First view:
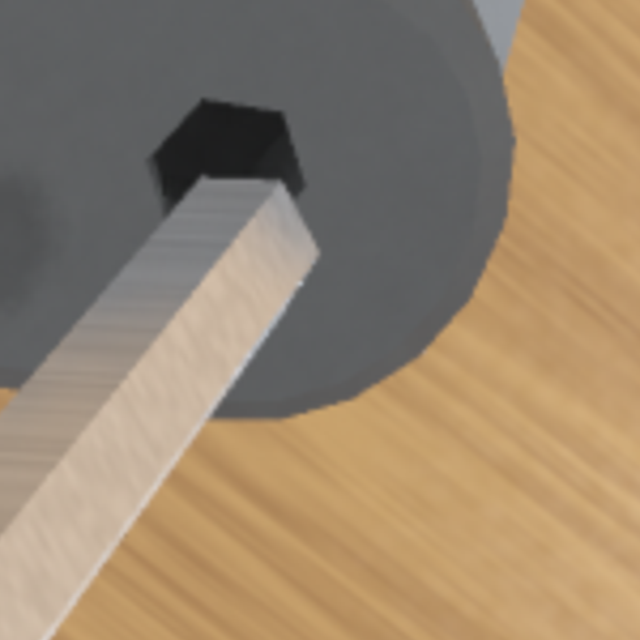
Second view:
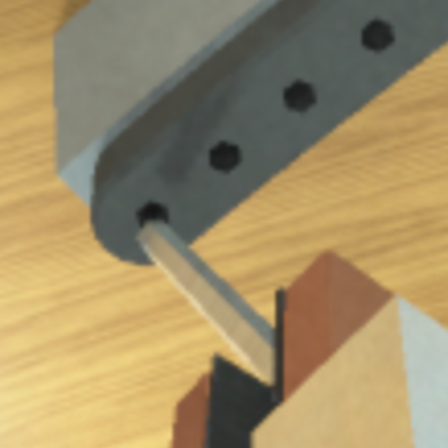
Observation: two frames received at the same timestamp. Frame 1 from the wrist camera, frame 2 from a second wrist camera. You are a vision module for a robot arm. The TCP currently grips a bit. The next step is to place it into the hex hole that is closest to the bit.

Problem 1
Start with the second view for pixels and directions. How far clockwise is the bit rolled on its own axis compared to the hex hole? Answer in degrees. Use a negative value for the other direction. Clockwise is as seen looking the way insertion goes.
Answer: -13
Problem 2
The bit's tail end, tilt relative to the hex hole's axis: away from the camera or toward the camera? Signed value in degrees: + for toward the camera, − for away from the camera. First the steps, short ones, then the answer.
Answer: Tip at (153, 236)
50 mm back along its center line: (261, 347)
If it were straight, that would be at (160, 431)
The difference has a component of 67.6 px toward the camera
At about 7.23 px/mm, that's 67.6 / 7.23 = 9.3 mm
Its tail end leans asin(9.3 / 50) = 11° that way, so its tip points away from the camera
=> 11
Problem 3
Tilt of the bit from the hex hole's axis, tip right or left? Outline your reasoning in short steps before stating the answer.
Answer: Tip at (153, 236)
50 mm back along its center line: (261, 347)
If it were straight, that would be at (160, 431)
The difference has a component of 103.1 px right
At about 8.67 px/mm, that's 103.1 / 8.67 = 11.9 mm
Its tail end leans asin(11.9 / 50) = 14° that way, so its tip points left
=> left
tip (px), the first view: (241, 246)
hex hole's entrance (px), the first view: (226, 174)
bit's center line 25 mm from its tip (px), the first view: (46, 496)
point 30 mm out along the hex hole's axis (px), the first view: (305, 539)
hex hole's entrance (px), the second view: (153, 216)
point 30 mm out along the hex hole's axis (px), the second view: (156, 312)
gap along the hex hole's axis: 6.9 mm
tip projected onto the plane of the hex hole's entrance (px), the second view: (153, 216)
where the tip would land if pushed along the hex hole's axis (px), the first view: (226, 174)
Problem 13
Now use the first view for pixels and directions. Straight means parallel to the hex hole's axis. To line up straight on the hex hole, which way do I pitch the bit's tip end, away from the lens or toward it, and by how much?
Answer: Toward the lens, 8°
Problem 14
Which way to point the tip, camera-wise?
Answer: Toward the camera.
